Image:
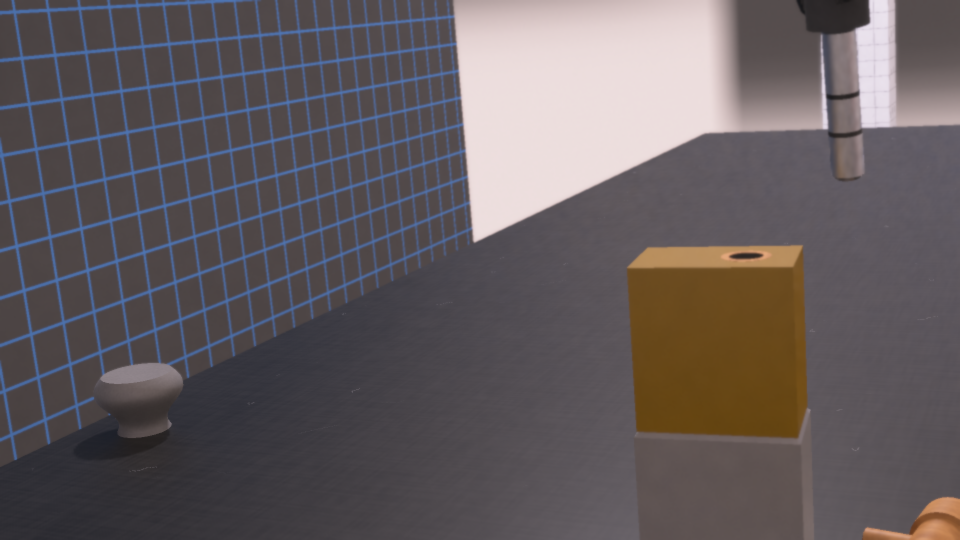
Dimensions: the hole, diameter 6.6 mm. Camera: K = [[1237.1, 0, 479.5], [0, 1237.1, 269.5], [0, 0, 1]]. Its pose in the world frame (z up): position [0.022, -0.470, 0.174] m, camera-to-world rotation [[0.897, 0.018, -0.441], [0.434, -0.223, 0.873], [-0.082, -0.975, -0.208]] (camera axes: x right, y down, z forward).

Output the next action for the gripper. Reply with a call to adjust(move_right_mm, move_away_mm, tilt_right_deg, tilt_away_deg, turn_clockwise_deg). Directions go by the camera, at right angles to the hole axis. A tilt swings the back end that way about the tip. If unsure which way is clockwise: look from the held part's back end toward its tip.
adjust(-19.5, -15.3, 3, 8, 0)
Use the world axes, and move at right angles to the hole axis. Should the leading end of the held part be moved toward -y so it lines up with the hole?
Yes
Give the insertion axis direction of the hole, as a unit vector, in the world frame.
[0.00, 0.00, -1.00]
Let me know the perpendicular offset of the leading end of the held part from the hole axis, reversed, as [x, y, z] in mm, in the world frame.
[-15.9, -19.0, 0.0]
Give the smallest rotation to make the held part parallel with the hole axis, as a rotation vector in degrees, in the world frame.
[-9, 1, 0]
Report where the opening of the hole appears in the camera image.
(746, 256)
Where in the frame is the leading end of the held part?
(848, 177)
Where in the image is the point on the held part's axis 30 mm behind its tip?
(838, 25)
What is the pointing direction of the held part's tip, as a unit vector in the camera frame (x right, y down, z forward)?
[0.16, 0.93, 0.33]
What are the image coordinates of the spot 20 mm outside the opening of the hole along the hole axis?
(742, 151)
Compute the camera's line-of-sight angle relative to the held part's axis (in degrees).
73.0 deg
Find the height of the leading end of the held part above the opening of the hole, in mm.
11.8 mm
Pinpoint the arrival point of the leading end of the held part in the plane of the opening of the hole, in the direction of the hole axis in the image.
(849, 236)
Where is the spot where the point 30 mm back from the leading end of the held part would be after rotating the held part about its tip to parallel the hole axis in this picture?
(844, 22)
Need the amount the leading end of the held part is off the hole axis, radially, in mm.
24.8 mm
